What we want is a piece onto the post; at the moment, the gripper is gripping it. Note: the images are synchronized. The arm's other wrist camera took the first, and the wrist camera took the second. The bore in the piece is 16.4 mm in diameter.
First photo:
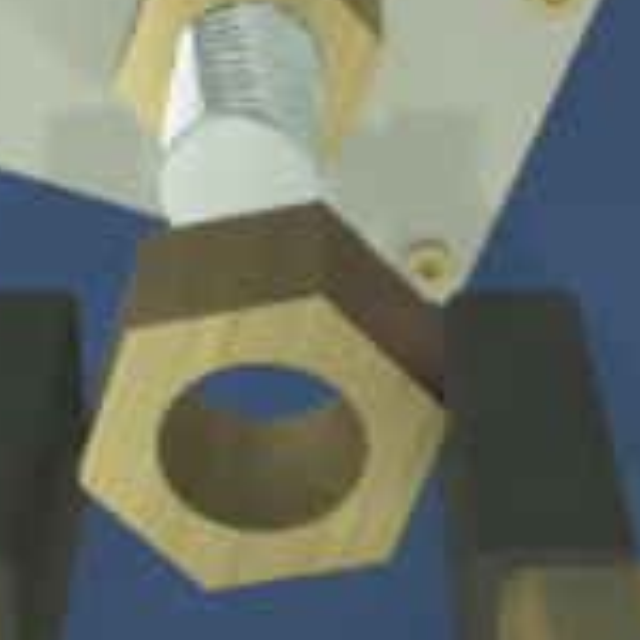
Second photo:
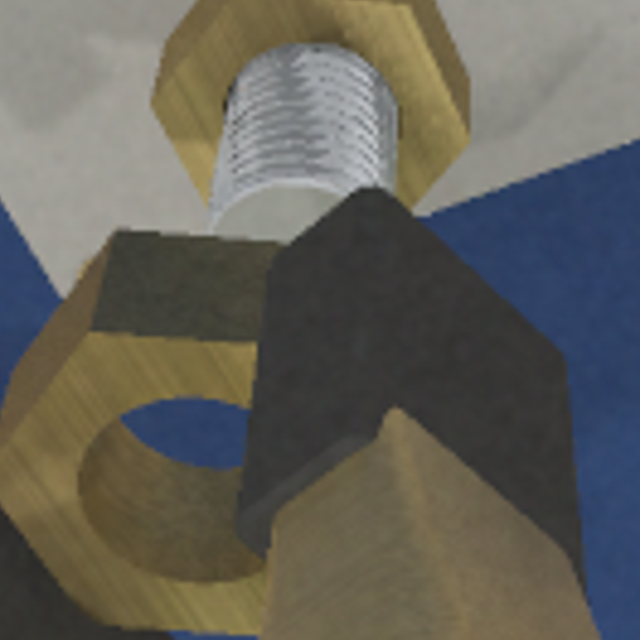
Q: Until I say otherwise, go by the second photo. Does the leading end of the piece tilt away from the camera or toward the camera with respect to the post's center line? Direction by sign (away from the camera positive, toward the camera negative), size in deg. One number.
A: 0
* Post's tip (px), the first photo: (237, 189)
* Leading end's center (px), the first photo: (267, 340)
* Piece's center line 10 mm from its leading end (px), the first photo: (263, 418)
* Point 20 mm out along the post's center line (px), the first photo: (226, 318)
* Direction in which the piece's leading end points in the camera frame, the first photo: [0.00, -0.38, 0.92]
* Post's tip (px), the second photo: (296, 260)
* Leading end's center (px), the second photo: (215, 381)
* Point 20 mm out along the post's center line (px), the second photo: (280, 402)
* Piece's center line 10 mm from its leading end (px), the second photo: (202, 462)
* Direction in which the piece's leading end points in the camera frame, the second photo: [-0.01, -0.56, 0.83]
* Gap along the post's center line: 18.0 mm
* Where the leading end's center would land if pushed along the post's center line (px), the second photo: (235, 255)
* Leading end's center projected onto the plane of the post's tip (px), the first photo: (273, 223)
